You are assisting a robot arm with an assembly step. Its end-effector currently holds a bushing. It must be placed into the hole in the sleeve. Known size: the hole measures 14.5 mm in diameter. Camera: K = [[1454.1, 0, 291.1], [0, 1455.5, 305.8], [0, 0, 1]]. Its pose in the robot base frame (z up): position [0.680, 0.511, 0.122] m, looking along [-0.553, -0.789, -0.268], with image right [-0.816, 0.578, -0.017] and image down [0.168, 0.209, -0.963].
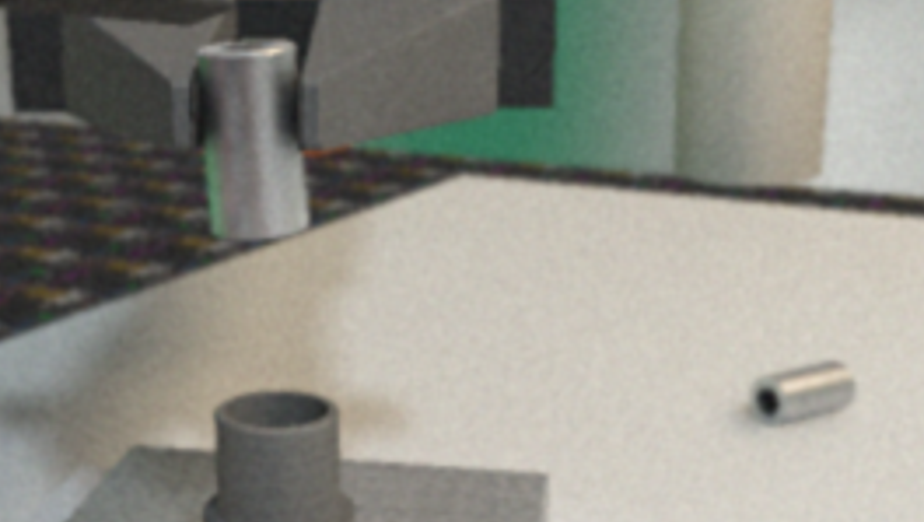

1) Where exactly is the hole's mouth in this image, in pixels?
(276, 409)

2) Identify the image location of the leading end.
(260, 227)

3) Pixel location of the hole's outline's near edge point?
(277, 427)

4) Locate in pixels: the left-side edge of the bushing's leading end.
(212, 230)

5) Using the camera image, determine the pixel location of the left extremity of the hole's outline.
(225, 410)

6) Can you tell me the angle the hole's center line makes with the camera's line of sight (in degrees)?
70.4 degrees

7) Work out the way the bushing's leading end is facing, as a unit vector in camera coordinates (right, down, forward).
[0.07, 0.95, 0.30]

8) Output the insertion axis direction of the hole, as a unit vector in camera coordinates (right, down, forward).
[0.02, 0.96, 0.27]

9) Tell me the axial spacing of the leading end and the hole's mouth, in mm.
27.9 mm

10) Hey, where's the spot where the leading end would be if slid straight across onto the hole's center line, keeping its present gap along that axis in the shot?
(272, 213)

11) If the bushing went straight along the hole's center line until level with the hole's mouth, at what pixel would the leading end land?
(264, 430)

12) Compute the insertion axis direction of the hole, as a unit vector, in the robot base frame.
[0.00, 0.00, -1.00]

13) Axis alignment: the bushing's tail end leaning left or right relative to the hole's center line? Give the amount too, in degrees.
Left, 3.3 degrees

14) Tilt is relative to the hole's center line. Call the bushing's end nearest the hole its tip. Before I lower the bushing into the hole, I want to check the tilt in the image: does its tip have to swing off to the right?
No

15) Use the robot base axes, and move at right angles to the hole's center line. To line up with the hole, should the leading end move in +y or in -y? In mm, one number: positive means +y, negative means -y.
-6.0

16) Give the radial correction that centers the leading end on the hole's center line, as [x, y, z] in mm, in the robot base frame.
[-6.2, -6.0, 0.0]

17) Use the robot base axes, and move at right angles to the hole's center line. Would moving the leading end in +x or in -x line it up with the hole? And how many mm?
-x, 6.2 mm

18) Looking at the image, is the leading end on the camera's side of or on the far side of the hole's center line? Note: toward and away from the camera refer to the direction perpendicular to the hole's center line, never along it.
Camera's side

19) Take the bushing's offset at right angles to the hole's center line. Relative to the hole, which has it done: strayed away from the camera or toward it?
toward
